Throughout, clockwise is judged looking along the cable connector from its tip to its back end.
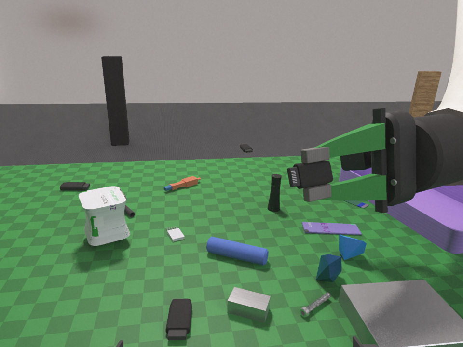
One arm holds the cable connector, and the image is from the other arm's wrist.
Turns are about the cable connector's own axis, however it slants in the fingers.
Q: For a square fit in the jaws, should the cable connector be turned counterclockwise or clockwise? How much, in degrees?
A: Clockwise, 13 deg
